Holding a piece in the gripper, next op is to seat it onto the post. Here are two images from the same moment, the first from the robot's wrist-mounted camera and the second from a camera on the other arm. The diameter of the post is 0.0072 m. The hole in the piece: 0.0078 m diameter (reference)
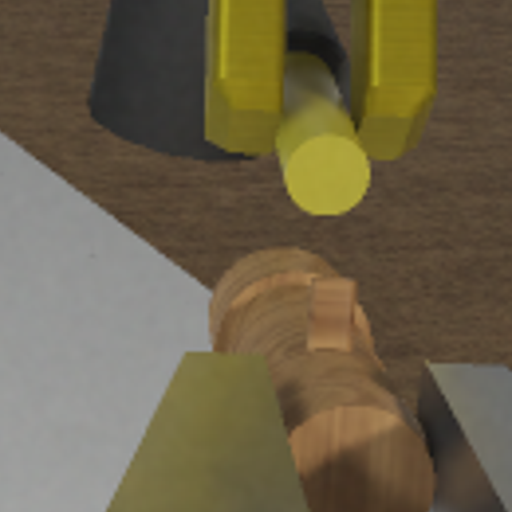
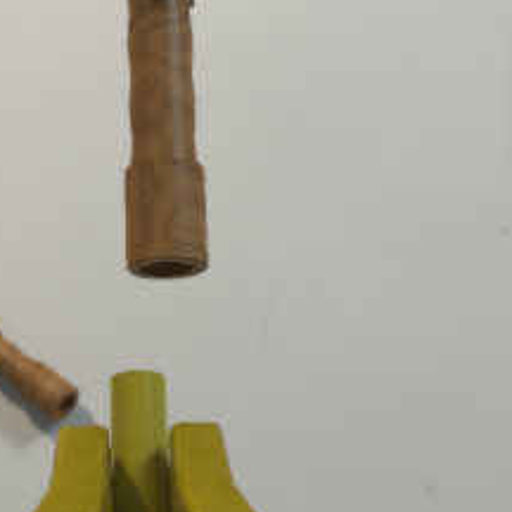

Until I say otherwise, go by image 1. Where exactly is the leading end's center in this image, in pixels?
(280, 318)

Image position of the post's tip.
(327, 175)

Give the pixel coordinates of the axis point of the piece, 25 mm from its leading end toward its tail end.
(304, 373)

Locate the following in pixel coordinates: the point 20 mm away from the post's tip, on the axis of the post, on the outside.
(349, 238)

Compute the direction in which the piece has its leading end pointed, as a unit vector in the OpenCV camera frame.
[0.05, -0.20, 0.98]

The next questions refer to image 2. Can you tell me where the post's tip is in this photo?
(137, 379)

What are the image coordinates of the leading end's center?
(167, 269)

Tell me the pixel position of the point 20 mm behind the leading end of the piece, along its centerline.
(163, 137)

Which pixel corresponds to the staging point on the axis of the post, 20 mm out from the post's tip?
(132, 239)

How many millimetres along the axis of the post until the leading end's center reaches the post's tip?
19 mm

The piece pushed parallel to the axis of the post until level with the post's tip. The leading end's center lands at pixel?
(173, 395)

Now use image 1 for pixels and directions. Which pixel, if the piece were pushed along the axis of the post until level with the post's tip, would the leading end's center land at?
(266, 253)

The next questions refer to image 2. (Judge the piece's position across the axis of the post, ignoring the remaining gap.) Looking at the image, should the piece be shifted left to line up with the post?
Yes

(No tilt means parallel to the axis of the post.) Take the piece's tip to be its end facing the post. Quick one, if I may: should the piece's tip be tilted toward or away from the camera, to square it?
Toward

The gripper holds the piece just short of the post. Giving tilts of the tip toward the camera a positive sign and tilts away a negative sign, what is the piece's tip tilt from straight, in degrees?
-8.6°

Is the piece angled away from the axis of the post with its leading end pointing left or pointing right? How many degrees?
0.6° left

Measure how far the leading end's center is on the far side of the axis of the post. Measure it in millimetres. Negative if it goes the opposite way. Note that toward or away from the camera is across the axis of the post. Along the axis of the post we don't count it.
+7

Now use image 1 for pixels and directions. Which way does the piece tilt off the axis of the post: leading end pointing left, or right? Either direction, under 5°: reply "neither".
neither

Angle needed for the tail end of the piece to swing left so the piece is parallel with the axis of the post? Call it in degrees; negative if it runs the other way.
+2.4
